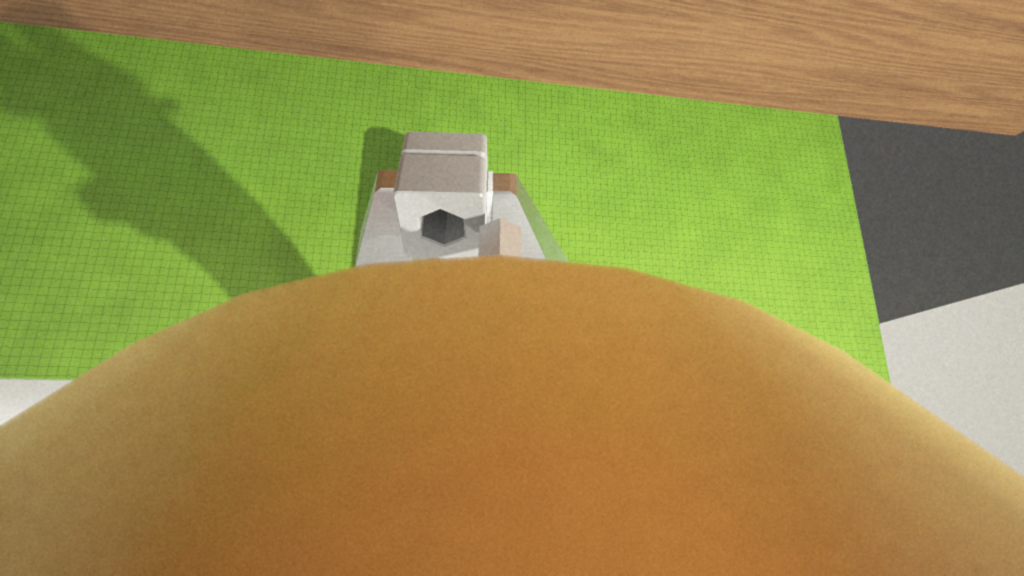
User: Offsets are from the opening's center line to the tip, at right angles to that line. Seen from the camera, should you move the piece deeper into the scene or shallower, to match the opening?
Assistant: Deeper
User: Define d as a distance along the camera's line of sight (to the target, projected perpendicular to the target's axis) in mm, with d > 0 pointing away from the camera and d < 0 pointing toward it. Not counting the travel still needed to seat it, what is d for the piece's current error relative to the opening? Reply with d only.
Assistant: -1.9
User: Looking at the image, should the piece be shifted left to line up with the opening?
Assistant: Yes
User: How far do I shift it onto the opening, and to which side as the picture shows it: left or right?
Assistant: 13.8 mm to the left
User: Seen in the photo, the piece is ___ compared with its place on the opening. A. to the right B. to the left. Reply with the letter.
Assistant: A
